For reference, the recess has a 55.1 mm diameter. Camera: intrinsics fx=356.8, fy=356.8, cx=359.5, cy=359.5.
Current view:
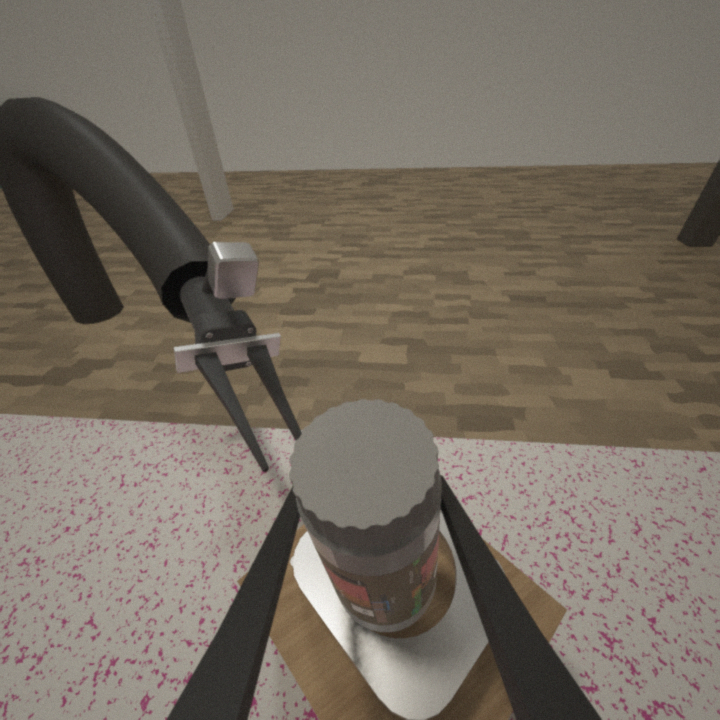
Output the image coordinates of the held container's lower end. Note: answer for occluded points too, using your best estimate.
x=384, y=571

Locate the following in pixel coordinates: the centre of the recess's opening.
x=395, y=564

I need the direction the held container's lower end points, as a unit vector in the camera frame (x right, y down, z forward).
[0.12, 0.76, 0.64]

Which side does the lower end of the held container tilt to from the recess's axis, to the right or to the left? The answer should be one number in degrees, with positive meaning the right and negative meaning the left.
+4.5

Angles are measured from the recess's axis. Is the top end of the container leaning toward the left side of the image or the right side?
Left side

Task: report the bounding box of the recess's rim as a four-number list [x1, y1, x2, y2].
[336, 507, 456, 638]

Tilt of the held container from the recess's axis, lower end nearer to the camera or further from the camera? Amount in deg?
0.7° further

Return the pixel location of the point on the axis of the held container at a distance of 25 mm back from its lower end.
x=380, y=547

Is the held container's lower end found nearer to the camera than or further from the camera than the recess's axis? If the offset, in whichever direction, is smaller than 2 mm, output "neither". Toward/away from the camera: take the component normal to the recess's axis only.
nearer

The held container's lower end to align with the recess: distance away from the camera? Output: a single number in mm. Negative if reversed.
+4

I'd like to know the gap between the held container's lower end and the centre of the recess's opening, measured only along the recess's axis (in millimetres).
2
